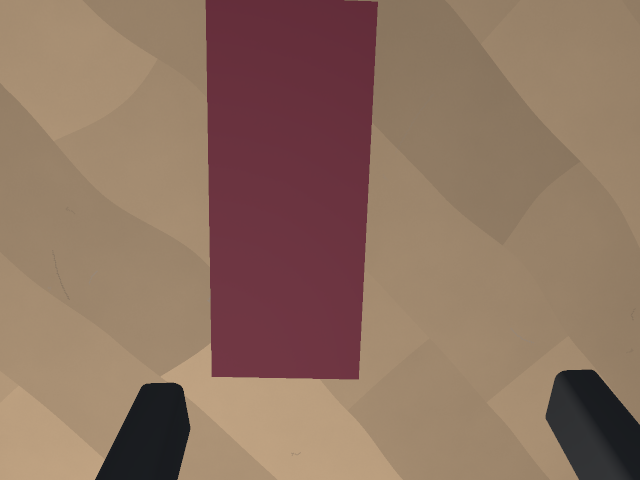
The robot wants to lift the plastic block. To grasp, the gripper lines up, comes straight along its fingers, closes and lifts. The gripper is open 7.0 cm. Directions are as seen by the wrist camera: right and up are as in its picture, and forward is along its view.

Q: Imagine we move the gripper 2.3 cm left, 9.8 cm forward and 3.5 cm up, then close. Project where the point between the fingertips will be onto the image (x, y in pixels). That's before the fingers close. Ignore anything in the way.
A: [285, 230]

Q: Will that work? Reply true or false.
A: false
